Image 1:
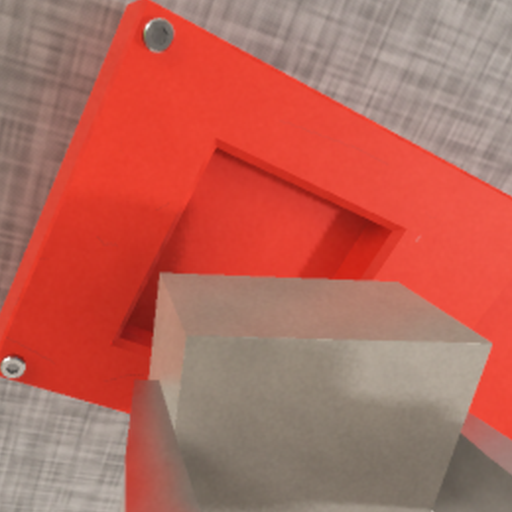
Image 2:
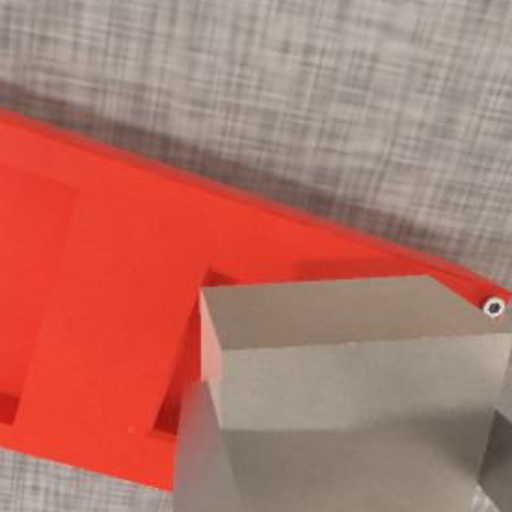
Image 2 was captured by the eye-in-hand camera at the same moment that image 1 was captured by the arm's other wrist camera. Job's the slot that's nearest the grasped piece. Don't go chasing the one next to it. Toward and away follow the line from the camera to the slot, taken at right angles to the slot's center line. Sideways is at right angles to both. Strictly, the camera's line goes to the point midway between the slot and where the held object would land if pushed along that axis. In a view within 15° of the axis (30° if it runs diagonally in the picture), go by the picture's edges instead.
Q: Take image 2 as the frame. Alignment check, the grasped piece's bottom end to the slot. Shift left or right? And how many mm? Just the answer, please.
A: left, 10.5 mm
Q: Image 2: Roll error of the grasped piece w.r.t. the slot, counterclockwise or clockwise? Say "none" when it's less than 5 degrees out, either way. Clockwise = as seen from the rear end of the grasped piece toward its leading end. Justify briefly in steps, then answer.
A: Across its leading end, its midline runs from (201, 386) to (410, 372)
Matched to the slot, that would run from (207, 353) to (399, 404)
So it's rolled about 20° counterclockwise
Final answer: counterclockwise
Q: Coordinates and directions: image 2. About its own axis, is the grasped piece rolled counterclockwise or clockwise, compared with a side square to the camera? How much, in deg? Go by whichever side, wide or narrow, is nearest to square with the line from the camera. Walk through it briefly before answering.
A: Across its leading end, its midline runs from (201, 386) to (410, 372)
Square to the camera, that would run from (214, 429) to (405, 327)
So it's rolled about 29° clockwise
Final answer: clockwise, 29 degrees
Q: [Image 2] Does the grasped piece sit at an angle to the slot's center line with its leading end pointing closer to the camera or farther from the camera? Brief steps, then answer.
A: Leading end at (307, 379)
20 mm back along its center line: (337, 431)
If it were straight, that would be at (332, 428)
The difference has a component of 5.3 px farther from the camera
At about 3.84 px/mm, that's 5.3 / 3.84 = 1.4 mm
Its rear end leans asin(1.4 / 20) = 4° that way, so its leading end points closer to the camera
Final answer: closer
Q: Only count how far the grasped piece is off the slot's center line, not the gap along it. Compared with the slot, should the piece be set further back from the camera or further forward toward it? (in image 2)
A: Further back
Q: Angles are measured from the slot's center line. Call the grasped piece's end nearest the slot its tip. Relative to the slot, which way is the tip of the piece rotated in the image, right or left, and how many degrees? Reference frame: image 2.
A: Left, 2 degrees
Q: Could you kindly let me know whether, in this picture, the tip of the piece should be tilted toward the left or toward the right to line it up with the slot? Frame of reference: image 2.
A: The tip should be tilted toward the right.
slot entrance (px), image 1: (257, 287)
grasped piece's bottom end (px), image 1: (260, 383)
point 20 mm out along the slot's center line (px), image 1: (289, 324)
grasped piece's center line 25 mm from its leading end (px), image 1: (303, 454)
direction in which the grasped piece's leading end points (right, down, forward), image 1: [-0.08, -0.36, 0.93]
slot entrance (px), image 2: (267, 383)
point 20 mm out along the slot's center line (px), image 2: (282, 422)
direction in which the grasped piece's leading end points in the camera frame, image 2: [-0.08, -0.36, 0.93]
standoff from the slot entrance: 22.7 mm
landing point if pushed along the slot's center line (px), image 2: (286, 339)
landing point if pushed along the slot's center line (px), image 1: (230, 334)
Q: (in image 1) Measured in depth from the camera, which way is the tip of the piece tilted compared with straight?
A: Away from the camera
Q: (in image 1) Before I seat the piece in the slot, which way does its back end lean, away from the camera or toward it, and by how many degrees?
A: Toward the camera, by 4 degrees.
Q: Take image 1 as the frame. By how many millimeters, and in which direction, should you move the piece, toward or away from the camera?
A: 7.5 mm toward the camera
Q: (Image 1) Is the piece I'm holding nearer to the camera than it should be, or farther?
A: It's farther than it should be.
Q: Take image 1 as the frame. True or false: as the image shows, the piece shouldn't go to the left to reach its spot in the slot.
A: True
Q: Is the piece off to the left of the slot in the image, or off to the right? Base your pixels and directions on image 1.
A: It's off to the left.
